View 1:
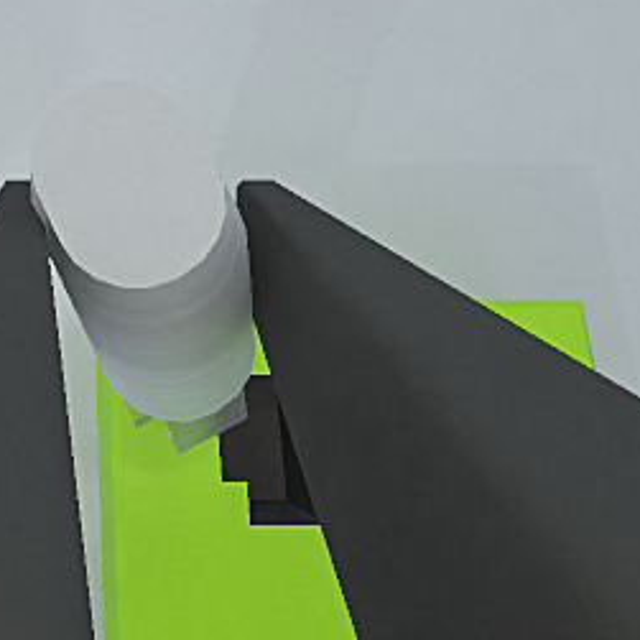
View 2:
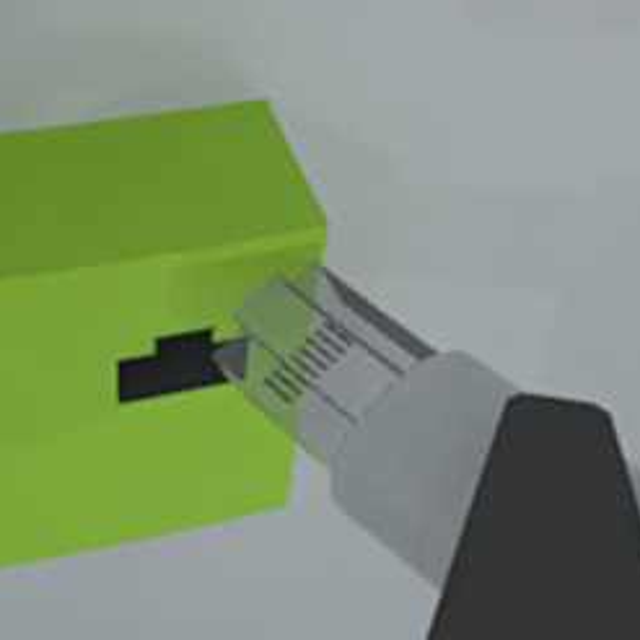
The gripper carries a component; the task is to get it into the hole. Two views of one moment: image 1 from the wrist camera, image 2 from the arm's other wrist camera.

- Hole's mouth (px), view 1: [282, 448]
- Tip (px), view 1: [179, 371]
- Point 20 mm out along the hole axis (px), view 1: [349, 477]
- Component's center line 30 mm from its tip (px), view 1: [142, 239]
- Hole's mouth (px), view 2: [183, 370]
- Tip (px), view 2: [276, 327]
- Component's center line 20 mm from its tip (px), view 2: [451, 466]
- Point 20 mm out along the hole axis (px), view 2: [268, 566]
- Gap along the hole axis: 4 mm
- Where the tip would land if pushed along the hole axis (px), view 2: [259, 290]
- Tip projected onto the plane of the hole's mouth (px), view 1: [173, 369]
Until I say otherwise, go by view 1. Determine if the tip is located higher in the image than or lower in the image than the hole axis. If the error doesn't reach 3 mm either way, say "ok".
Higher
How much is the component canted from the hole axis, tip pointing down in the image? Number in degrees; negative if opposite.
17
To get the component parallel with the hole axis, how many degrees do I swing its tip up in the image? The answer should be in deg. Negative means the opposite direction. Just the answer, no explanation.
17
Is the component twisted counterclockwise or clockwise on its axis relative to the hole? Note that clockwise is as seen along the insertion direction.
Counterclockwise
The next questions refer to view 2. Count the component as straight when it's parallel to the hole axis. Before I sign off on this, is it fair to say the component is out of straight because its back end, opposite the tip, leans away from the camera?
No
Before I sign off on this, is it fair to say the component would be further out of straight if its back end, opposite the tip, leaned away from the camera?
No
